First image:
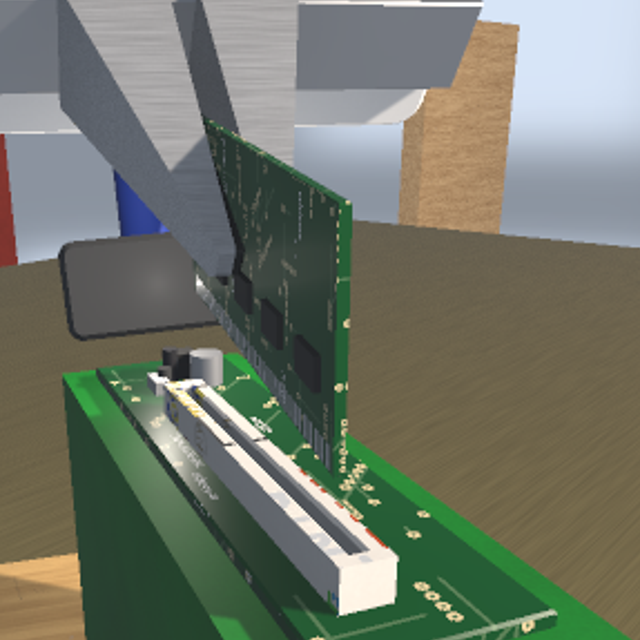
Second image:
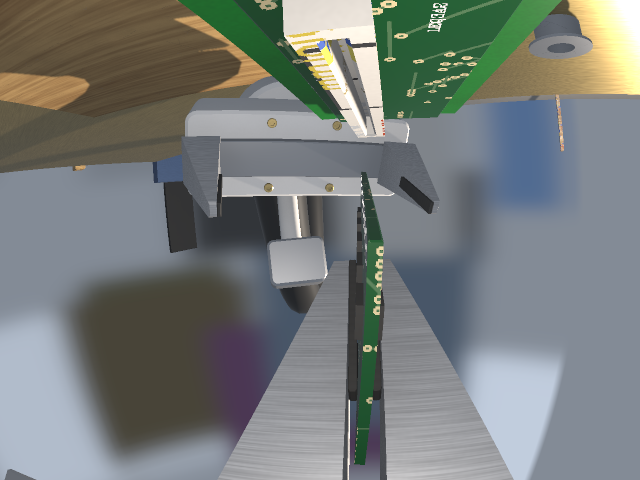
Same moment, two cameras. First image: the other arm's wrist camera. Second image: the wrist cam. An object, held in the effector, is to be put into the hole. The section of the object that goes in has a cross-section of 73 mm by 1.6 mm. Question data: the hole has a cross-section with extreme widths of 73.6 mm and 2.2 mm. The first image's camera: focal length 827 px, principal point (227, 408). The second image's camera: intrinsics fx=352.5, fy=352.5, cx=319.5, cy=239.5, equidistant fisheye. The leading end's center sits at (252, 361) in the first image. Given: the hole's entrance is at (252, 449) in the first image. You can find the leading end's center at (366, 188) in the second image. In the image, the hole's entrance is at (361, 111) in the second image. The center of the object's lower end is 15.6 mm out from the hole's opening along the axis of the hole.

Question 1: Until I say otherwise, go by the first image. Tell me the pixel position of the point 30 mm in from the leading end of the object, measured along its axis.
(246, 176)

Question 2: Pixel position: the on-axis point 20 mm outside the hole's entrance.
(251, 335)

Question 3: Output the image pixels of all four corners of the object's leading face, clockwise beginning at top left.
(196, 292), (204, 291), (340, 470), (328, 472)

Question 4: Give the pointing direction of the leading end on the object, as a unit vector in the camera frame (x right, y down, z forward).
[0.04, 0.88, 0.47]

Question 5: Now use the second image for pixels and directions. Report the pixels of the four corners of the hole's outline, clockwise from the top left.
(323, 46), (345, 43), (374, 135), (367, 135)

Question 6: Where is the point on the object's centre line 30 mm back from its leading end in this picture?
(362, 321)

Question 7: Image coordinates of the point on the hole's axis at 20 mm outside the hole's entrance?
(367, 210)

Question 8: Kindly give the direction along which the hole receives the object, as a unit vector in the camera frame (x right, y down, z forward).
[-0.06, -0.99, -0.15]

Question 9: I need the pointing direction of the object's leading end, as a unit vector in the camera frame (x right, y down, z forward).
[-0.01, -0.96, -0.28]

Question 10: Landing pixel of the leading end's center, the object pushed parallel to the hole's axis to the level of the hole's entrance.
(362, 112)

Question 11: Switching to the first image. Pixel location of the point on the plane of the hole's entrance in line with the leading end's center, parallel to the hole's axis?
(253, 449)

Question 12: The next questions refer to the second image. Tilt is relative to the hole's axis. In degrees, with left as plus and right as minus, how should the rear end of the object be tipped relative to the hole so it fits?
-3.9°

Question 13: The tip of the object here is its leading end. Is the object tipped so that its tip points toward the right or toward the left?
Its tip points toward the right.

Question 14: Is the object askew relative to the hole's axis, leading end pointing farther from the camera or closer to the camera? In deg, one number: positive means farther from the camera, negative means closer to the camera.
-7.3

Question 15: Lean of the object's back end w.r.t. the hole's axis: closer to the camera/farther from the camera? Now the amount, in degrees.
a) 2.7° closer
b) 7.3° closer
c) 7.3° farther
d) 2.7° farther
c

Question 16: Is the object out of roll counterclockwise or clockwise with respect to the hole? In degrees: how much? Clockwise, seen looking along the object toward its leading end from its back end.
Clockwise, 4.8°

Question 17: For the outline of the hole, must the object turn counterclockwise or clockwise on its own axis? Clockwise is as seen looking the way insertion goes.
Counterclockwise
